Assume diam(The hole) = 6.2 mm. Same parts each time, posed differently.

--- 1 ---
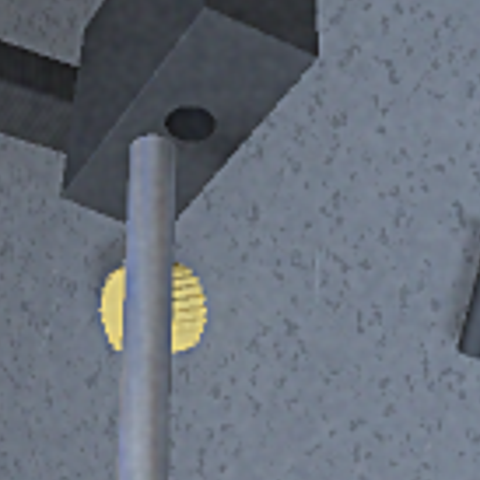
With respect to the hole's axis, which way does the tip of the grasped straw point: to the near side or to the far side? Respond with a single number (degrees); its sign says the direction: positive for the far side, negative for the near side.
-9
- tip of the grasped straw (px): [153, 148]
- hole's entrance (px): [190, 124]
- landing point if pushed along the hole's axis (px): [155, 120]
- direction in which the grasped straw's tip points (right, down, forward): [0.07, -0.84, 0.54]

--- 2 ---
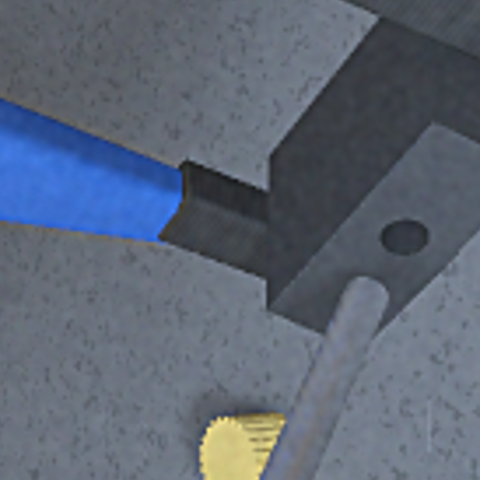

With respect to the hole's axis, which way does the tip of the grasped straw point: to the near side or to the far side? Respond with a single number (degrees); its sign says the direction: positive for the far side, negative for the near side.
4
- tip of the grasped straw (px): [366, 294]
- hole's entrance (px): [405, 237]
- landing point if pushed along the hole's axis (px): [365, 266]
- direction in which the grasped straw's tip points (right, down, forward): [0.43, -0.59, 0.68]

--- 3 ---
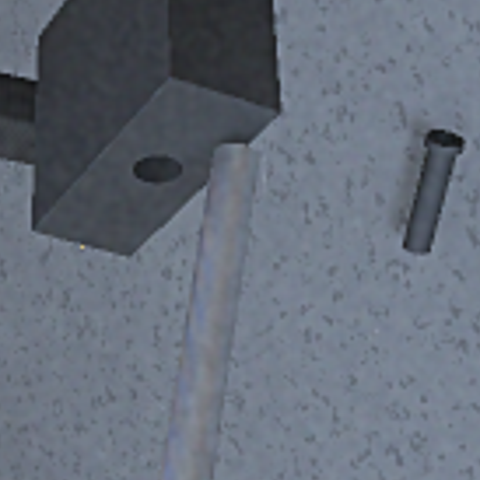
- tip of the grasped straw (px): [236, 156]
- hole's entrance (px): [157, 169]
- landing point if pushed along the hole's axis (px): [235, 139]
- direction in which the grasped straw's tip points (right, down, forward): [0.20, -0.82, 0.53]

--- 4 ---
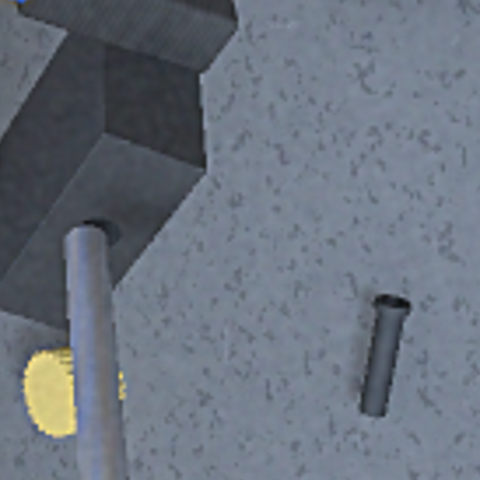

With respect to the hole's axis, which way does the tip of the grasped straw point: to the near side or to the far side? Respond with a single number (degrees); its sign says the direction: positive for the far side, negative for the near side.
3
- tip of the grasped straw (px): [85, 241]
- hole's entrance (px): [98, 234]
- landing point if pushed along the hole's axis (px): [86, 207]
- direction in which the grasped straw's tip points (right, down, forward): [-0.02, -0.68, 0.74]

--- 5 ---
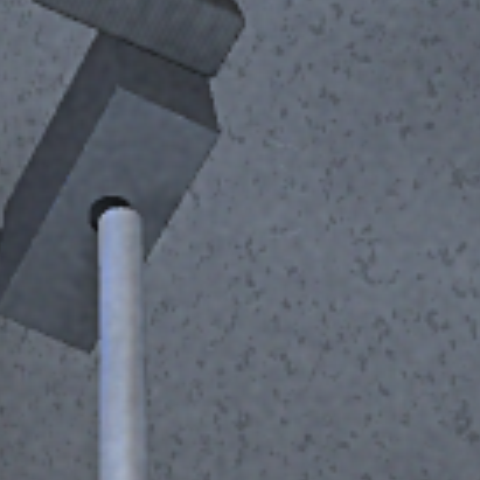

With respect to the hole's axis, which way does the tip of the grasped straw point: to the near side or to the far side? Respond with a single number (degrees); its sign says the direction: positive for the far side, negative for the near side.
-19
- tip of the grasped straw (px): [120, 222]
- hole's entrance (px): [111, 216]
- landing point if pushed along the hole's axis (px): [119, 198]
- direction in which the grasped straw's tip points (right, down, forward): [0.03, -0.71, 0.70]

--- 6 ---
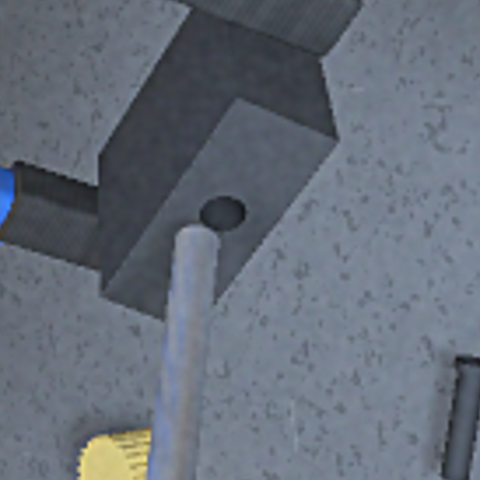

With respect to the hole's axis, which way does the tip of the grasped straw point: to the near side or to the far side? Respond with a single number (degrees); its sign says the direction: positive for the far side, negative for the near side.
-4
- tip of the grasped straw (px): [197, 240]
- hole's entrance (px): [223, 214]
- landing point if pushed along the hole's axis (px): [194, 212]
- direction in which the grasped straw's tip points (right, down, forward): [0.16, -0.68, 0.72]

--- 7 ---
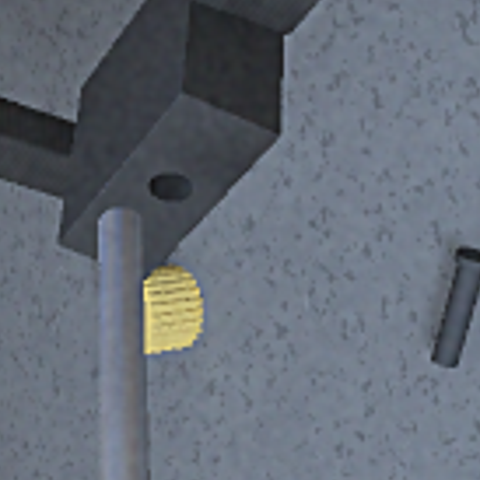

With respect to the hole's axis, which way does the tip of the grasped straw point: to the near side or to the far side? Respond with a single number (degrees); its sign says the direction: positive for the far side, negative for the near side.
4
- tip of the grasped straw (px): [120, 222]
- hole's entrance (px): [170, 187]
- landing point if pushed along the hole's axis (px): [130, 141]
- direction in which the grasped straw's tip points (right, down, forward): [0.03, -0.71, 0.70]
